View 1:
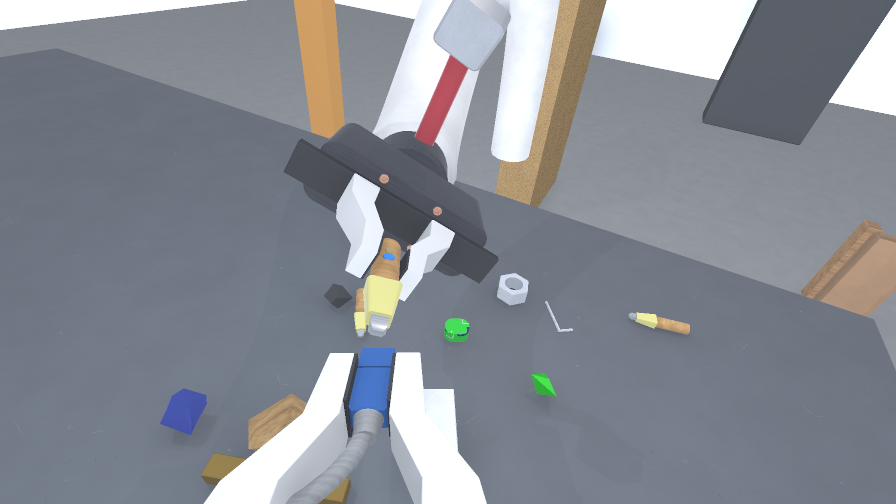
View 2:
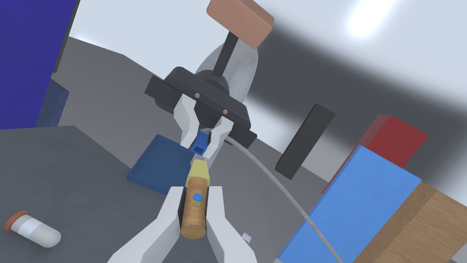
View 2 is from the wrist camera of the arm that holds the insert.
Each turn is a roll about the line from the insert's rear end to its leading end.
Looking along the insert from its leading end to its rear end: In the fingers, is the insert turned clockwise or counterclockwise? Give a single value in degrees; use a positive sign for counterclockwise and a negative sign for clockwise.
15.1
